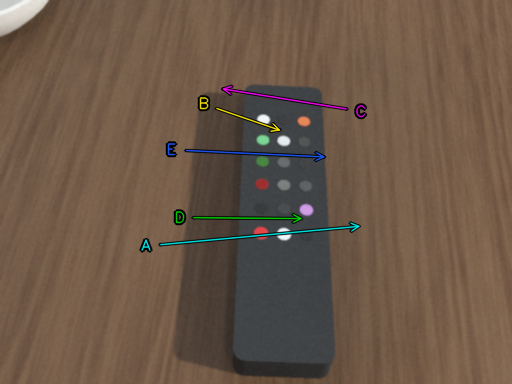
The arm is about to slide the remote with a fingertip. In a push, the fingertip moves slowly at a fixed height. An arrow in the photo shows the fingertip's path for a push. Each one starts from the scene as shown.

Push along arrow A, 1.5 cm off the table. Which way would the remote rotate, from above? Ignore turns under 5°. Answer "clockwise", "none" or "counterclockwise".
counterclockwise

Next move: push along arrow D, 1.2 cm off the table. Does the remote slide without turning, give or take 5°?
No.

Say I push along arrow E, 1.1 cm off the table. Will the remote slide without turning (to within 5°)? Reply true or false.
false

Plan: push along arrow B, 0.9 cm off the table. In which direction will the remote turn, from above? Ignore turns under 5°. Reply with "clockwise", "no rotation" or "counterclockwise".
clockwise
